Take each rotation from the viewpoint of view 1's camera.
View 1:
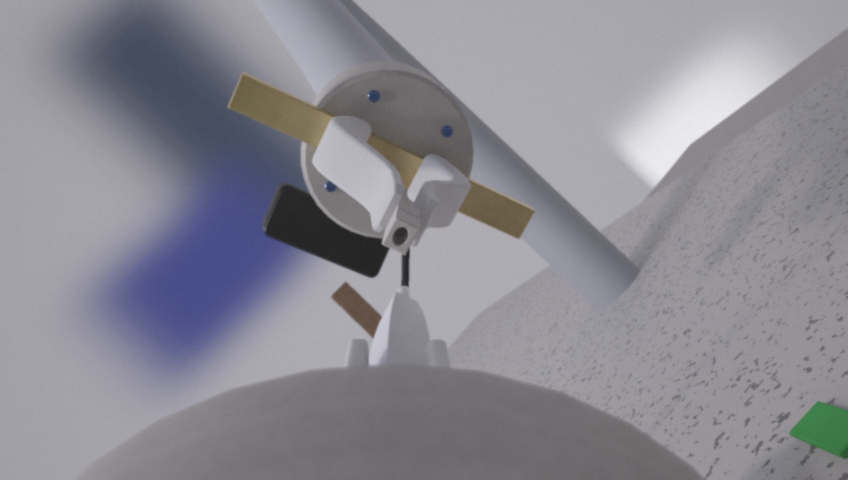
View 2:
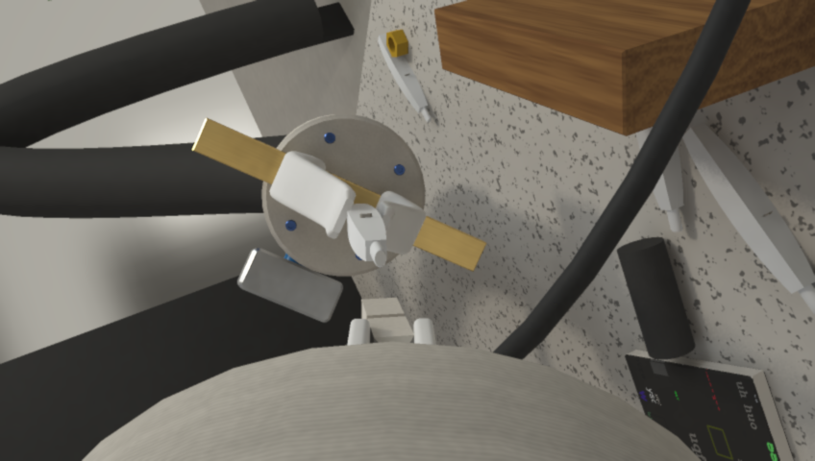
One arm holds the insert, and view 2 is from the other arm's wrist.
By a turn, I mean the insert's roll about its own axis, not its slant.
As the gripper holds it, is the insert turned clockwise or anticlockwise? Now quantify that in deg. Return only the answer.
27° clockwise
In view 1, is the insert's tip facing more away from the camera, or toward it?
Away
